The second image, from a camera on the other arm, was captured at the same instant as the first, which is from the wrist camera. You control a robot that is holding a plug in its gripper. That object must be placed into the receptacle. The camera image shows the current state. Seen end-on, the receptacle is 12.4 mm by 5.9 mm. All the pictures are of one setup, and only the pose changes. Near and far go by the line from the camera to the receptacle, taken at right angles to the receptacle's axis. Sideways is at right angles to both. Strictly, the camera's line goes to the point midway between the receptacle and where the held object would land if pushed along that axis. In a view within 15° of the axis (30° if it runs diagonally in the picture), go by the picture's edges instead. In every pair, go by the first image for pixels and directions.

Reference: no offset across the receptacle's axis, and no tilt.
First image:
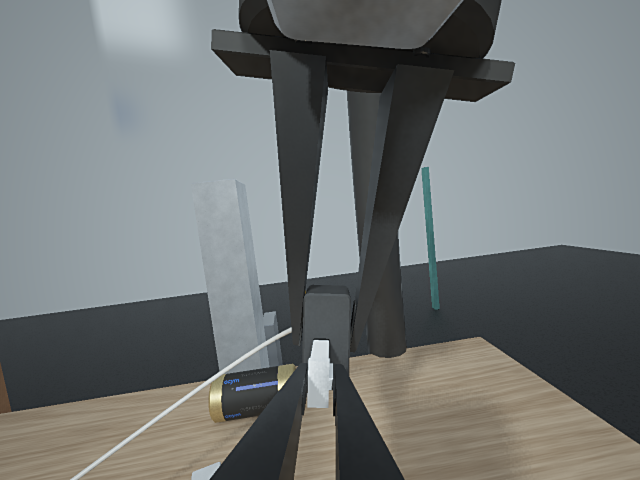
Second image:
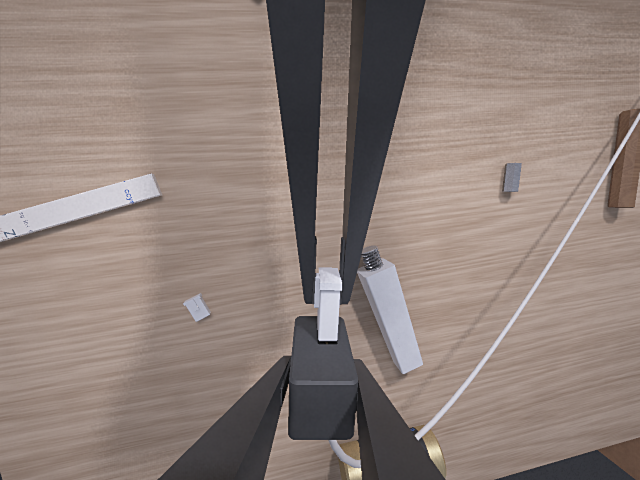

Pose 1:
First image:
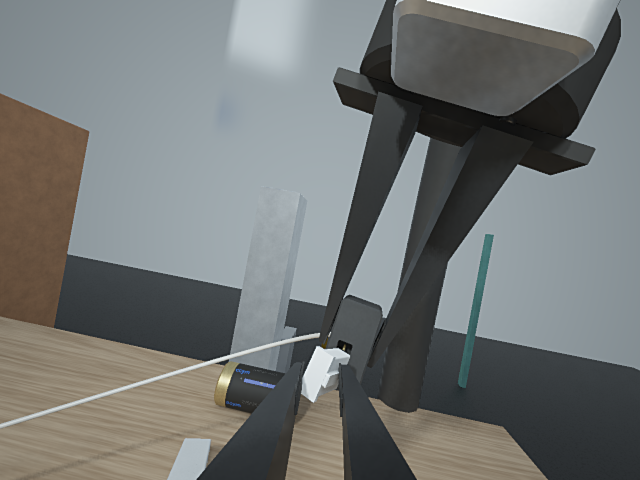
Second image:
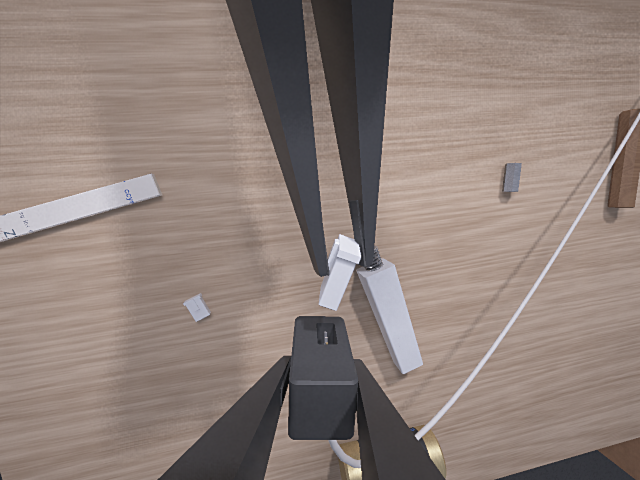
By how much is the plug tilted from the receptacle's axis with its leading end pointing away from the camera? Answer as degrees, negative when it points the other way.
7
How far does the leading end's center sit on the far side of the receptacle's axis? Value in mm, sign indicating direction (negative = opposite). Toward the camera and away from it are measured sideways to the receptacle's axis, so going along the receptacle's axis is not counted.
0.1
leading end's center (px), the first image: (336, 368)
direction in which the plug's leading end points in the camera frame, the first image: [0.39, 0.30, 0.87]
